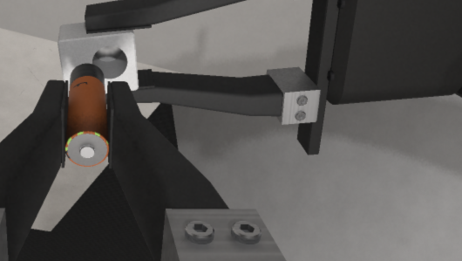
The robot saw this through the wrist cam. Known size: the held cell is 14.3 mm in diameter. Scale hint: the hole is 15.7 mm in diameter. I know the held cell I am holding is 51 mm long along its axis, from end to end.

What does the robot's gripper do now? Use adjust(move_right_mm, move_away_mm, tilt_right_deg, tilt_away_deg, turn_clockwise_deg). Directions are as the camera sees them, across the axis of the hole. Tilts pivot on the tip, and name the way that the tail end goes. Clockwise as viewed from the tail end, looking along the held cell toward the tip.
adjust(10.3, -0.3, 1, -4, 0)
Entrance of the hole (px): x=109, y=62
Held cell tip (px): x=87, y=78
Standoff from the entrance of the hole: 15 mm
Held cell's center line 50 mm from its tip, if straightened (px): x=88, y=141
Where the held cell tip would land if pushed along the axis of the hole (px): x=86, y=65
